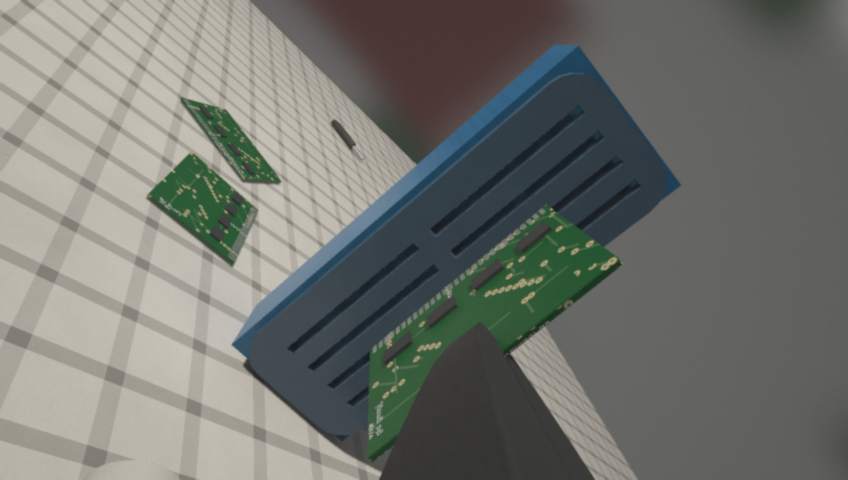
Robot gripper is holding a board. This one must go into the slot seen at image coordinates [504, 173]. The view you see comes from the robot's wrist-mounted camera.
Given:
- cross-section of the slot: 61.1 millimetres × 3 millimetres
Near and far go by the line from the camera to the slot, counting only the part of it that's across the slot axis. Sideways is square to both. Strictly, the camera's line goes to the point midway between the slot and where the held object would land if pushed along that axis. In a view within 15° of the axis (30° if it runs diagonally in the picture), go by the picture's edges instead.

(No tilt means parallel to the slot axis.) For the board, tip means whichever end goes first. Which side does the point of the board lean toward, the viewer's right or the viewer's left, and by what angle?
The viewer's left, 5°
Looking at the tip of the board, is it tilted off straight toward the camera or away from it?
Away
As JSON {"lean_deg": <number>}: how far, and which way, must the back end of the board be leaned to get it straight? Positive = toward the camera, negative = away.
{"lean_deg": -2}
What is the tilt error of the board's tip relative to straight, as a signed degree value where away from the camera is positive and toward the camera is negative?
+2°
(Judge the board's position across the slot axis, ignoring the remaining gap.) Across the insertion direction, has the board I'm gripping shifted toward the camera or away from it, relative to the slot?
It has shifted away from the camera.
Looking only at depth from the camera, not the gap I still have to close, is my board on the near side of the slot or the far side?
It's on the far side.
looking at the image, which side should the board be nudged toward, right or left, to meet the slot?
right
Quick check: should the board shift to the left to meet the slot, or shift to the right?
It should shift to the right.
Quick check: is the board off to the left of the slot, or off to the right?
It's off to the left.
